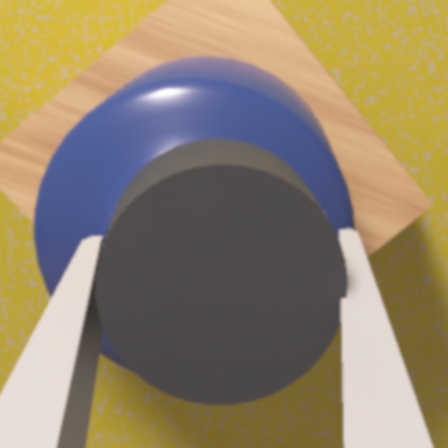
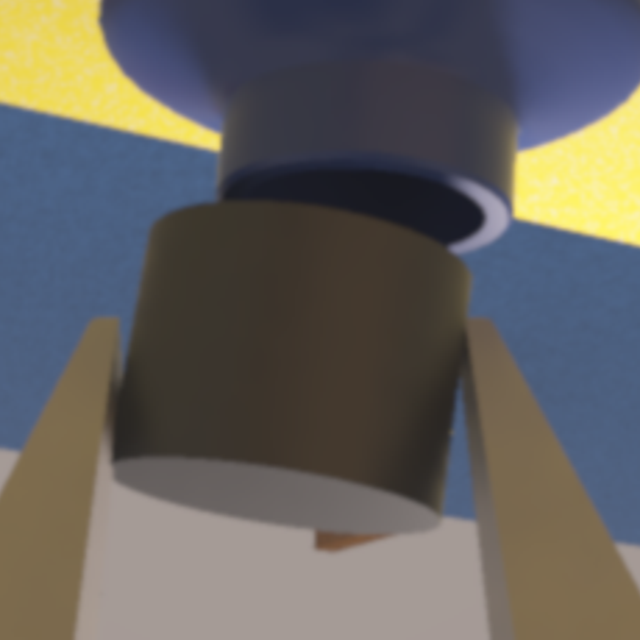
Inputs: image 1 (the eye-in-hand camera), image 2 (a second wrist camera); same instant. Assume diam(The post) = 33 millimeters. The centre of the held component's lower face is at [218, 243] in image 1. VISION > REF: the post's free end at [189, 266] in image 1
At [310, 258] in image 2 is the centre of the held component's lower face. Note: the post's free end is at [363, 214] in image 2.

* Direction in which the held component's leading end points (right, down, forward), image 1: [-0.16, -0.25, 0.96]

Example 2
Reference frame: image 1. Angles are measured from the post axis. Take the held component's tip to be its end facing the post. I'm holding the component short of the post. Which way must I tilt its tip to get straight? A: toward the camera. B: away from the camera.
A

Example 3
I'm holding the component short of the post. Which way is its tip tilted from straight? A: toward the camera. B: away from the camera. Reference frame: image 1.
B
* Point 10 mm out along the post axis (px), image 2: [357, 300]
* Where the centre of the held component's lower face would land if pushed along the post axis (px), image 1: [219, 238]

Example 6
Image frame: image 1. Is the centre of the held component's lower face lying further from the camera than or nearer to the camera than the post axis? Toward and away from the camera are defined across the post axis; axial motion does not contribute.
Nearer

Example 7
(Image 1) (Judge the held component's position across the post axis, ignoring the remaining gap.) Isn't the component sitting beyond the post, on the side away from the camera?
No

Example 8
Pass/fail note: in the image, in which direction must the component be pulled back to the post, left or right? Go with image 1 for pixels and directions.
Left
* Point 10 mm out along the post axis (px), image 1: [185, 282]
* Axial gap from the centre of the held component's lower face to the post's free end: 0.40 cm
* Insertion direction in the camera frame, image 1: [-0.09, -0.27, 0.96]
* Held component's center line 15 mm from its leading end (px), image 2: [290, 387]
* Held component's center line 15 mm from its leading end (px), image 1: [221, 266]
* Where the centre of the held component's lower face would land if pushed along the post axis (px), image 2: [312, 225]

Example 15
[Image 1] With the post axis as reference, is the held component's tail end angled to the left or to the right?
Right

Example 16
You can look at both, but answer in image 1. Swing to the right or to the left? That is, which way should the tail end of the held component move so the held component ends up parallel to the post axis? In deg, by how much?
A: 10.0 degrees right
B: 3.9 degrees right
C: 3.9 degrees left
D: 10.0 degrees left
C

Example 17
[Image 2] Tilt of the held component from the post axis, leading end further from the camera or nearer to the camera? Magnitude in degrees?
Nearer, 0.9 degrees

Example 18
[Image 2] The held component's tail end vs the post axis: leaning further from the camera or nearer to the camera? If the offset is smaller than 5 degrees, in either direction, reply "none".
none
